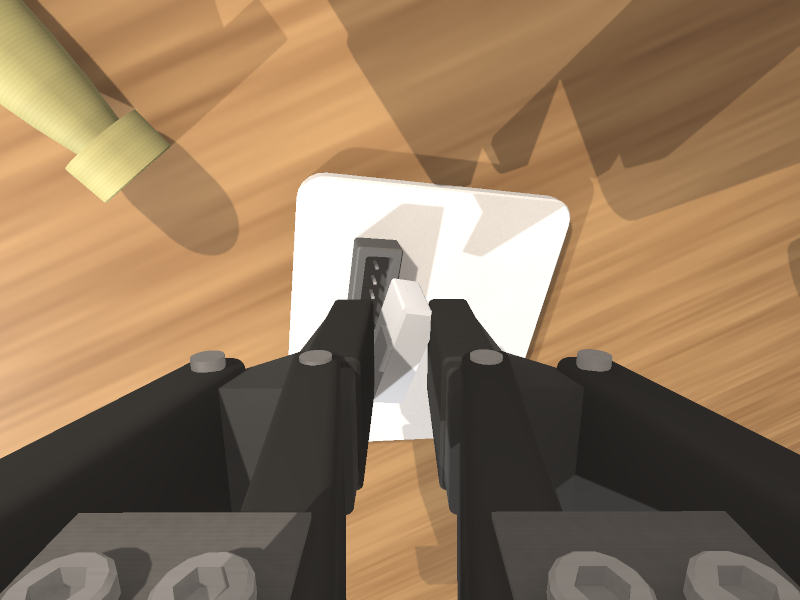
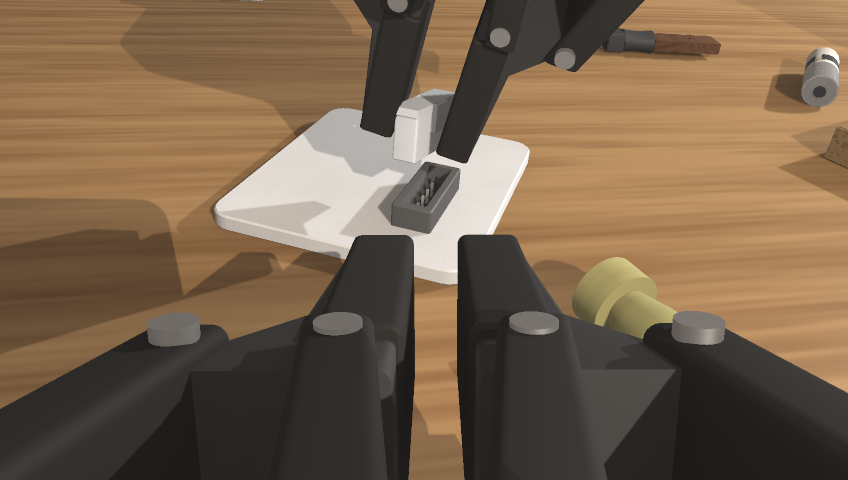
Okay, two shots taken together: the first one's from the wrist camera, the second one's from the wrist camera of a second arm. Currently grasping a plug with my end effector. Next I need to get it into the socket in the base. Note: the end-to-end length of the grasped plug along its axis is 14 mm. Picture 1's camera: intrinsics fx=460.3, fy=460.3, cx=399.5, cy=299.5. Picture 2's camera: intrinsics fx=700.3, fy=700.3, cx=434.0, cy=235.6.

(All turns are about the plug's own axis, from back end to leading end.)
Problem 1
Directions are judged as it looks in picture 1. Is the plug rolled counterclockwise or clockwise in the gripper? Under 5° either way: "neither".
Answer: clockwise
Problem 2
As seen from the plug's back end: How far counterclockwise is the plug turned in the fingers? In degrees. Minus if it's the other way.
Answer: -18
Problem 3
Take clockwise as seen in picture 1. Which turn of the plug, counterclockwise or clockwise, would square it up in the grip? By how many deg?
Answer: counterclockwise, 18°
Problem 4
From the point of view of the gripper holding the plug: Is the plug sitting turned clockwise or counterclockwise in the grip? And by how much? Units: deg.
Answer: clockwise, 18°
